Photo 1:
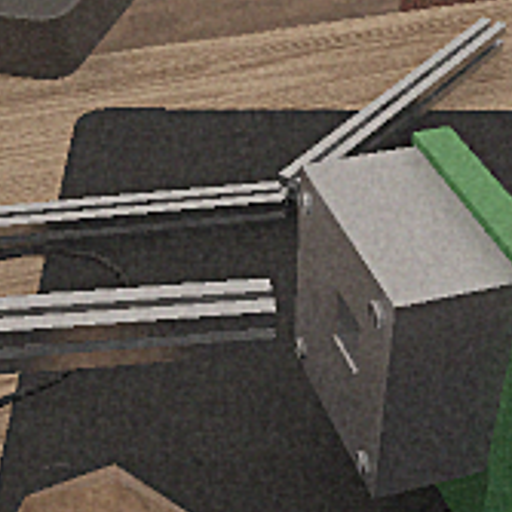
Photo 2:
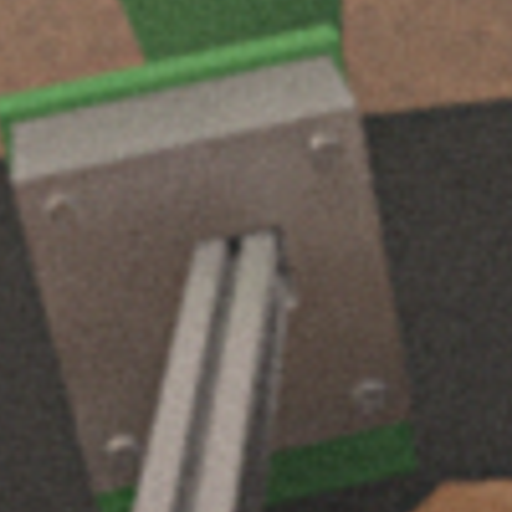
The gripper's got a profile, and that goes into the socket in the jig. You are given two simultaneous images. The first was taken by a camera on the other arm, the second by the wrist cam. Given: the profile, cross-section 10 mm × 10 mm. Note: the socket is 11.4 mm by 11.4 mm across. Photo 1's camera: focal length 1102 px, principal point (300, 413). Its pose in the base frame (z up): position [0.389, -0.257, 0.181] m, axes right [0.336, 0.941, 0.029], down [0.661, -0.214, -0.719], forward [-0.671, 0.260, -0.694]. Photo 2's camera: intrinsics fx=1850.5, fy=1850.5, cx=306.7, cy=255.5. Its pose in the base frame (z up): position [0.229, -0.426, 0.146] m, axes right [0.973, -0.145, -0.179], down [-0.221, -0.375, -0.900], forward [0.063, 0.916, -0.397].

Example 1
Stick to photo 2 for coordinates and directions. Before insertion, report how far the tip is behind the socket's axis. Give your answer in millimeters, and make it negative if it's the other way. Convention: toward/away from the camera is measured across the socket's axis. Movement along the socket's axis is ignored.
-7.0
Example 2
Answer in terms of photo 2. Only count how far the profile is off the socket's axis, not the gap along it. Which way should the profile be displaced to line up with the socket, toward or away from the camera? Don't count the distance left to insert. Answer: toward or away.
away
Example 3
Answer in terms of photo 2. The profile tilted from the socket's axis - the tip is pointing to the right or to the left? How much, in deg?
Right, 11°
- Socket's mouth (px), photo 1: (346, 331)
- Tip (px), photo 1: (272, 315)
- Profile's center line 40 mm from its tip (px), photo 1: (56, 331)
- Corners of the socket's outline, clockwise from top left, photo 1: (337, 291), (359, 326), (355, 371), (334, 335)
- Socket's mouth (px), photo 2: (246, 274)
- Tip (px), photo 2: (243, 272)
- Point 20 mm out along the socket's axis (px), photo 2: (264, 333)
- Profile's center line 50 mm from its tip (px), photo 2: (208, 468)
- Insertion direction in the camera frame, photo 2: [-0.14, -0.37, 0.92]
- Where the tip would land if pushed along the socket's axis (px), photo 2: (230, 230)
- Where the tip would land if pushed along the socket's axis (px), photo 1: (346, 300)
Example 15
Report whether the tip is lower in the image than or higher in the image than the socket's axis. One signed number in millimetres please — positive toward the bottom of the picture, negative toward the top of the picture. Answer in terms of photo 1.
-5.8
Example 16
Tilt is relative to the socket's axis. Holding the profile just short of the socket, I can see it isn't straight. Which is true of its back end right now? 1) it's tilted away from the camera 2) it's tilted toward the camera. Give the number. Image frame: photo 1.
1
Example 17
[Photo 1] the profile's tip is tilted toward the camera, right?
yes
